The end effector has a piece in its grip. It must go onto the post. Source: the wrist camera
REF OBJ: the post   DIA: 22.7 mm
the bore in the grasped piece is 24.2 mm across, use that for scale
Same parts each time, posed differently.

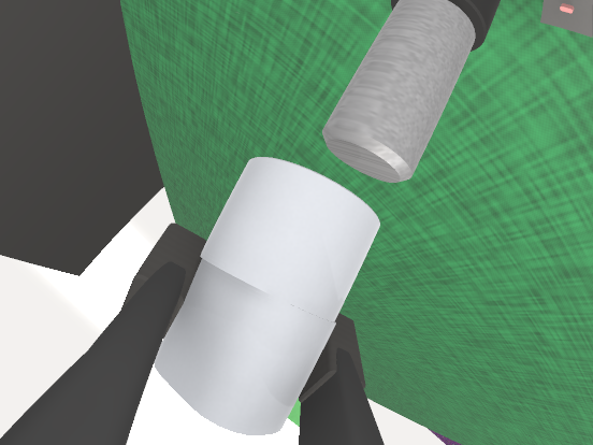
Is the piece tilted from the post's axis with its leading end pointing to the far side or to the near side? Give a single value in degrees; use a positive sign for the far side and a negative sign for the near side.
7
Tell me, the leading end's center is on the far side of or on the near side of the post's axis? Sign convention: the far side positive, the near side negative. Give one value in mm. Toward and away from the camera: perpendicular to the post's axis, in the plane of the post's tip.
1.4
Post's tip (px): (362, 161)

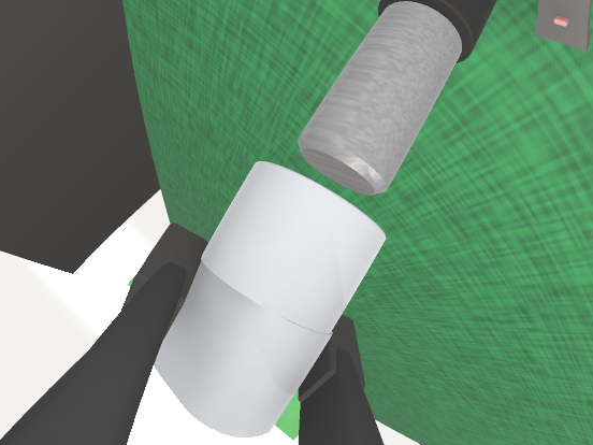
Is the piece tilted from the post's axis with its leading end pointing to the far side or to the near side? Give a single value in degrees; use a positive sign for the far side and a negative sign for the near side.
0
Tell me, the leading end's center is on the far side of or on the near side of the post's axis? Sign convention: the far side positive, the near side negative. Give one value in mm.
0.0
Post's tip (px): (337, 172)

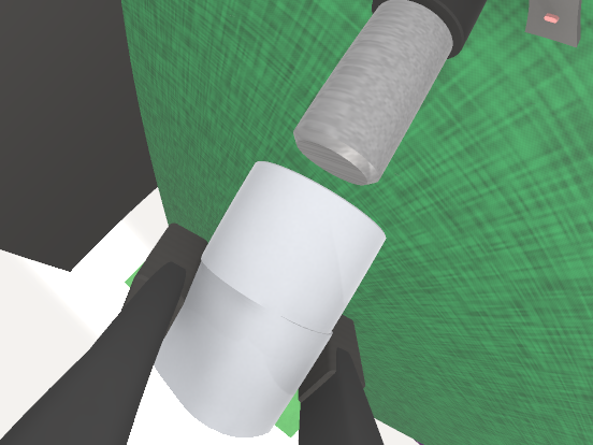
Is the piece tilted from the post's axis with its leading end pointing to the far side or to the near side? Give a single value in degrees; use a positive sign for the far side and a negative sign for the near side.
0
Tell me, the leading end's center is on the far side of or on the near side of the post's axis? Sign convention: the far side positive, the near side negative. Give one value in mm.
-2.9
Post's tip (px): (331, 163)

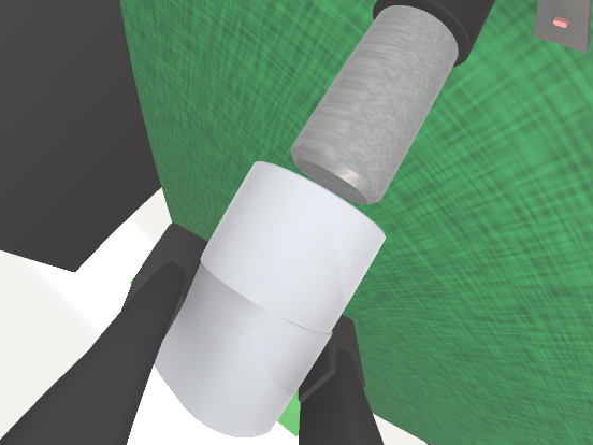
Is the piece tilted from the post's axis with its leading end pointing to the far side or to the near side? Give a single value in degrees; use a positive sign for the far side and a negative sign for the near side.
0
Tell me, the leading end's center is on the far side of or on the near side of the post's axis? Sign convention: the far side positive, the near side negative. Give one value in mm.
0.0
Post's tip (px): (330, 182)

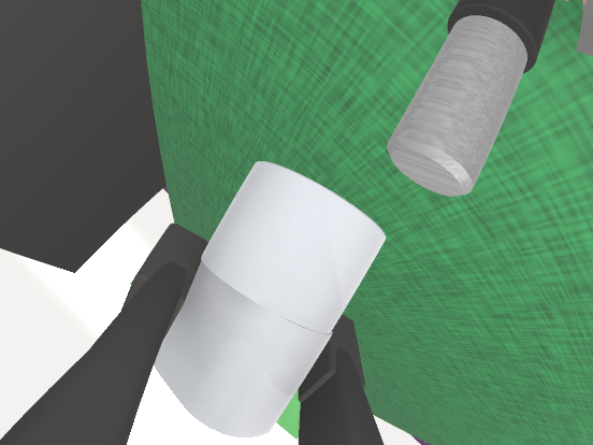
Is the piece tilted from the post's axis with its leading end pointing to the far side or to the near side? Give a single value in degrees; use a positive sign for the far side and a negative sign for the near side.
0
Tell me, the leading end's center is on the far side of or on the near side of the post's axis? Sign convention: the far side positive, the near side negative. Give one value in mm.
-2.5
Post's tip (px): (425, 173)
